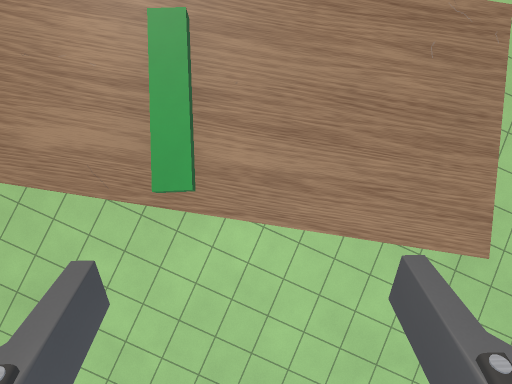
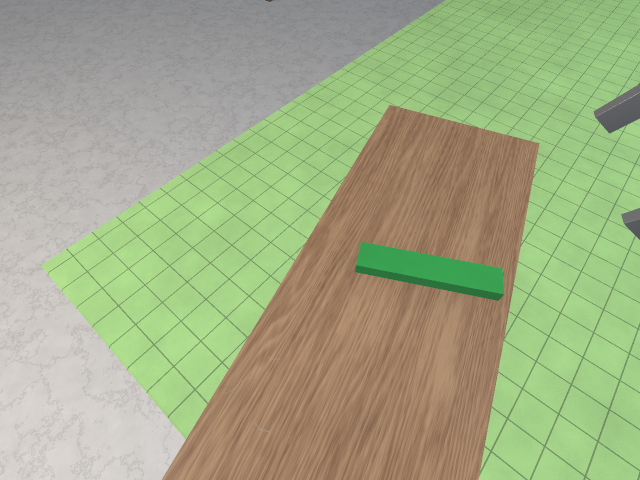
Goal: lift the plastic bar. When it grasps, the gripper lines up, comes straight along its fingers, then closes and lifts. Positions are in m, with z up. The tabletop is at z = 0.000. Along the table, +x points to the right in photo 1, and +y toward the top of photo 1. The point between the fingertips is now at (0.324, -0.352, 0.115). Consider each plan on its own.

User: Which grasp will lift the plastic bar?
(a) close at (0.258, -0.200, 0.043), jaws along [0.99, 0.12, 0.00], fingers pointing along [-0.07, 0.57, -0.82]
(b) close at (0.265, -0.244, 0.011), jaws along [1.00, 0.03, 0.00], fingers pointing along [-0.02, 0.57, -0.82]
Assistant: (b)

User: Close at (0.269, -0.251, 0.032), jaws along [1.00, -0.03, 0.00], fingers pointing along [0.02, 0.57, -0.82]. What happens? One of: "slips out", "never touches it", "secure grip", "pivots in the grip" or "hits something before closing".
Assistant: never touches it

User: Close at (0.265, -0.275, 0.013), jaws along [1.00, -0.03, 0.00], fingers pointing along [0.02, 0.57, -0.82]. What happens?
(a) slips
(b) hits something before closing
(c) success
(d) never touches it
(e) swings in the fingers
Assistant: c

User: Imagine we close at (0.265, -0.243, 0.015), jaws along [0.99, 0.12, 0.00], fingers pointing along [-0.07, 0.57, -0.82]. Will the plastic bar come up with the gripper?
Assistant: Yes

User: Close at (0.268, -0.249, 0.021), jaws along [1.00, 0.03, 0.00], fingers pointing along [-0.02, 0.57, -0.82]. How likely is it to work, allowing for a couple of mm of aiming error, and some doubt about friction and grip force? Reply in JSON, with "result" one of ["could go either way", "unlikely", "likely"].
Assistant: {"result": "could go either way"}

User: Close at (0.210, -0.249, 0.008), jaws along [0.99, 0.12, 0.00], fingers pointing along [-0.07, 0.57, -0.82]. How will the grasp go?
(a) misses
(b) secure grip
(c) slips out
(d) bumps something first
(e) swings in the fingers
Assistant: d
